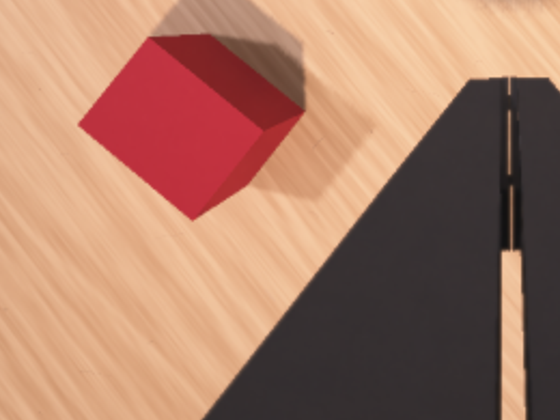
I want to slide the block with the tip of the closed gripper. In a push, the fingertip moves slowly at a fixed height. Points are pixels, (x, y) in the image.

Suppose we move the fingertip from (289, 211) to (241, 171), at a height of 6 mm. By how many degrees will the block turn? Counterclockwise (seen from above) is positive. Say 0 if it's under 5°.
-16
